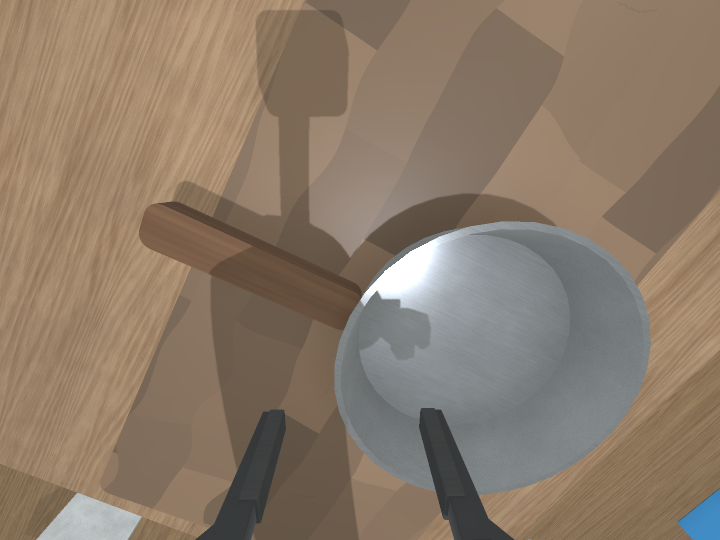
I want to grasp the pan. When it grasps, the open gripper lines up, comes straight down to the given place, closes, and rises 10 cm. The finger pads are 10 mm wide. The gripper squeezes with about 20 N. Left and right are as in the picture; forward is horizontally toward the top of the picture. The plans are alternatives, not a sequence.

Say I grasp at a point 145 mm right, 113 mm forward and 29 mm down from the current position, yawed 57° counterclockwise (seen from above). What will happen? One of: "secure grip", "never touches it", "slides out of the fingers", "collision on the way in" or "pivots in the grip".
collision on the way in

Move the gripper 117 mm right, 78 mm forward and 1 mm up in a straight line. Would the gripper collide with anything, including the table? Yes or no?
No
